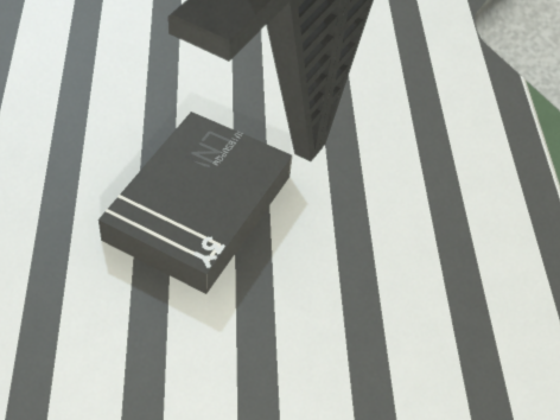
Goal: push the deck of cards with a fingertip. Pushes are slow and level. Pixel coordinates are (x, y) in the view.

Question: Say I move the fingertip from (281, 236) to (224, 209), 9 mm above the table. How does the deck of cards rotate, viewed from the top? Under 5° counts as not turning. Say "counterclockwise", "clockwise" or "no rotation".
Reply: no rotation

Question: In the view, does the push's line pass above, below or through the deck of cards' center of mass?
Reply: Through it

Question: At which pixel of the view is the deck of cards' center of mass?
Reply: (198, 197)

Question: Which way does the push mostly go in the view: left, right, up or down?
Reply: left
